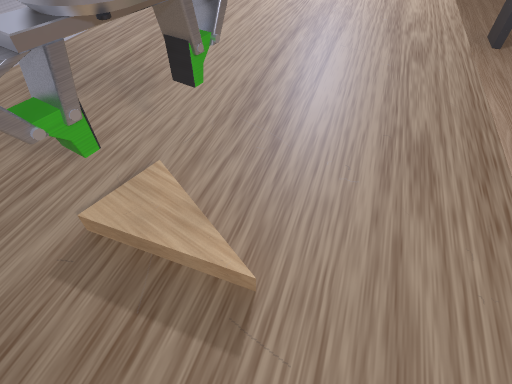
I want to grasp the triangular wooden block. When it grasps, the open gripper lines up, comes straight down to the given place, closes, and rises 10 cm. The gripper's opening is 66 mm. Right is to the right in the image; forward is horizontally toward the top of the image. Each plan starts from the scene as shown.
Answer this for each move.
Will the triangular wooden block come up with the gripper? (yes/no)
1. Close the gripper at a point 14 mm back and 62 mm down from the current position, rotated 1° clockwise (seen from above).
no
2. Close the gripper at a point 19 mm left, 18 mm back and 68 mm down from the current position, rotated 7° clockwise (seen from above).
no
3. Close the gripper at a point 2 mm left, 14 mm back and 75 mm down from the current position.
yes
